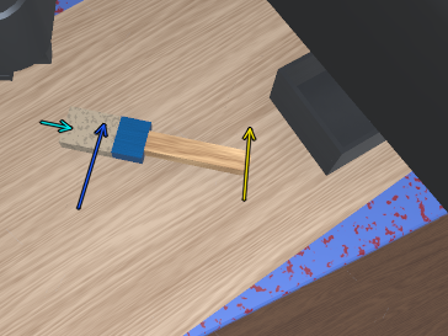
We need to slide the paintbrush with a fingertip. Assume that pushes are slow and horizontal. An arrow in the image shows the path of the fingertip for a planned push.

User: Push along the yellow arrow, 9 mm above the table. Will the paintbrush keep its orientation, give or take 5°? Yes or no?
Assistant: No
